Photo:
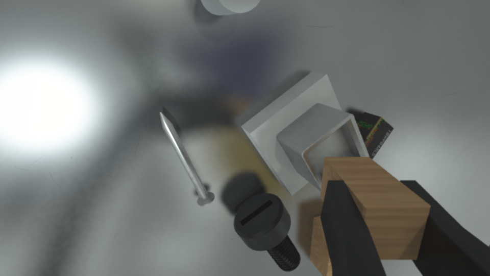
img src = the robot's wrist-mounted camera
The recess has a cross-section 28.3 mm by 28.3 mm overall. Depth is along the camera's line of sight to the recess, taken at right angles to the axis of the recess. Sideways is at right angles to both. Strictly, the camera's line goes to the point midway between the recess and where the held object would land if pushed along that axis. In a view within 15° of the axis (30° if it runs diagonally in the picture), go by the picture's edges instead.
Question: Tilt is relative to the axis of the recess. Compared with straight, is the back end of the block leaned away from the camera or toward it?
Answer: Toward the camera

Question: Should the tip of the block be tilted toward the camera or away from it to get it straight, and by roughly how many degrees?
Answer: Toward the camera, 19°

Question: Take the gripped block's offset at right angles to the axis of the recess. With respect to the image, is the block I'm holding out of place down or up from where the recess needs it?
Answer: down

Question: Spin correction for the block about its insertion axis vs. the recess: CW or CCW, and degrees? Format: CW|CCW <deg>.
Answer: CCW 33

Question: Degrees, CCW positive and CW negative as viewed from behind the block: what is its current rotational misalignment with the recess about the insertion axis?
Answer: -33°

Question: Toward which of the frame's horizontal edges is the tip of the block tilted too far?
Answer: Toward the top edge

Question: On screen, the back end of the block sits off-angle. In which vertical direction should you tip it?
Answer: Up

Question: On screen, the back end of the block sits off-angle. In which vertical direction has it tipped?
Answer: Down
